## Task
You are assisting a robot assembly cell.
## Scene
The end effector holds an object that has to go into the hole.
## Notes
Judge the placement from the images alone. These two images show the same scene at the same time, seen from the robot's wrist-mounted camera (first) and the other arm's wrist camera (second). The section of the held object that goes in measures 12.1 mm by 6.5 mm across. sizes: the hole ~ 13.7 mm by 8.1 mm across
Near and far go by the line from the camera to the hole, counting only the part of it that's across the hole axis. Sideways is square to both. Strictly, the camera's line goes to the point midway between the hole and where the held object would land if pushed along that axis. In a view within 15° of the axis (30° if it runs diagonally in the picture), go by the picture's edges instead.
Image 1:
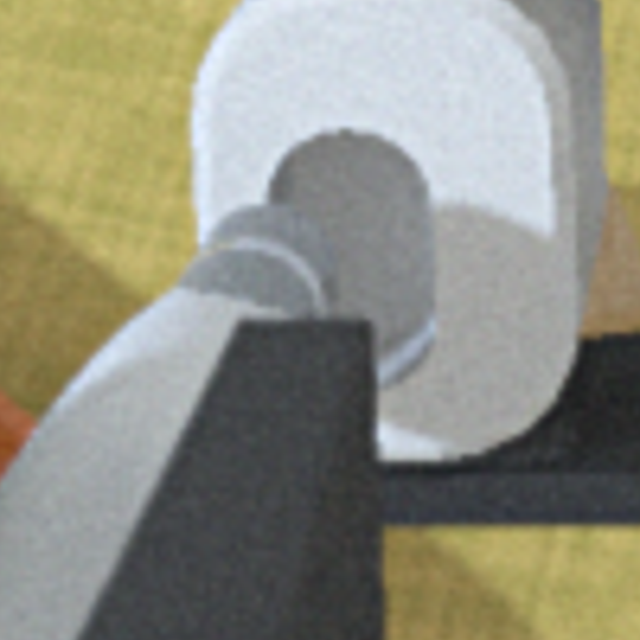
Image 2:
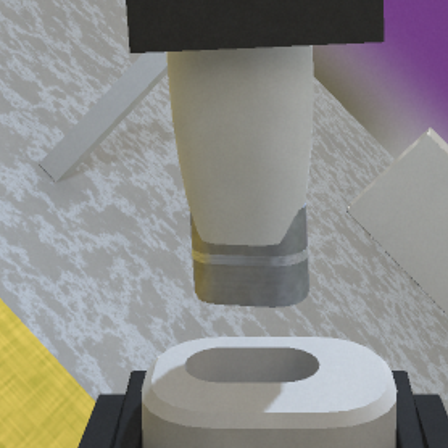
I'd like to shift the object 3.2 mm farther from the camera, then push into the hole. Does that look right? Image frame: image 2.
Not yet. That move goes the wrong way. Tilt the object's back end 3° right, pivoting on its tip. Twist it 15° counterclockwise, as seen from its back end. Move the object 3.2 mm closer to the camera. Then guide it straight in.
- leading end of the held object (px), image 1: [260, 318]
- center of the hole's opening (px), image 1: [351, 263]
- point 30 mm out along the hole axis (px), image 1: [211, 578]
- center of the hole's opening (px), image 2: [252, 364]
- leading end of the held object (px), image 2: [251, 295]
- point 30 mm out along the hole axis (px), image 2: [251, 71]
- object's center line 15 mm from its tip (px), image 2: [244, 153]
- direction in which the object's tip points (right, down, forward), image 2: [0.05, 0.99, 0.13]
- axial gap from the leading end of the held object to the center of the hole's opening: 6.1 mm
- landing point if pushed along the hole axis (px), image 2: [252, 350]
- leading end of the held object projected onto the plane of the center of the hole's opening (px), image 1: [286, 265]
